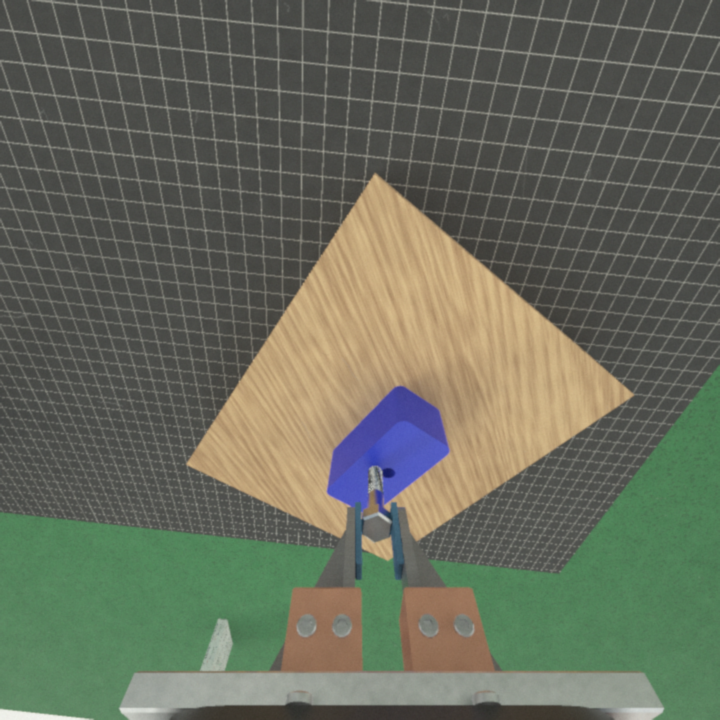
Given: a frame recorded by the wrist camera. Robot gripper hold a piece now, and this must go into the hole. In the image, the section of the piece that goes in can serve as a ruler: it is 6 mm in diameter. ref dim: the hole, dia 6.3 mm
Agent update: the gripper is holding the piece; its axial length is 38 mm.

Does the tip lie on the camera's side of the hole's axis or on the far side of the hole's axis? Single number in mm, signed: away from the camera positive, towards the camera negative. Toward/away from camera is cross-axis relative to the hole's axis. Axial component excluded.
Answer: -2
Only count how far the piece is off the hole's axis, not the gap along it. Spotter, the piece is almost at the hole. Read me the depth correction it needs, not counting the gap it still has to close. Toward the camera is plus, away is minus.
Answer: -2 mm
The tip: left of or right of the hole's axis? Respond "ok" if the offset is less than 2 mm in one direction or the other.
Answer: left
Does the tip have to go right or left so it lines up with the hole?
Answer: right
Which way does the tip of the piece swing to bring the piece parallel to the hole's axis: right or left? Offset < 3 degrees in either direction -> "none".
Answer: none
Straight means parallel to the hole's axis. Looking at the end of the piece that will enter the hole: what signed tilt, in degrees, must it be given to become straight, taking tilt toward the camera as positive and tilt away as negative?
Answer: 22°
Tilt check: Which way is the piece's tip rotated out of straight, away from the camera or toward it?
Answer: The tip is rotated 22° away from the camera.
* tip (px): (375, 472)
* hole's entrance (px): (388, 473)
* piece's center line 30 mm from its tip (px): (376, 514)
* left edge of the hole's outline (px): (380, 473)
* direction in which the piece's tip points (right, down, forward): [0.05, -0.16, 0.99]
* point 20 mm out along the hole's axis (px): (389, 514)
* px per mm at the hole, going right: 2.4
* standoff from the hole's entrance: 1 mm
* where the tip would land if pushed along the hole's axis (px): (375, 469)
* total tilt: 22 degrees
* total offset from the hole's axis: 6 mm
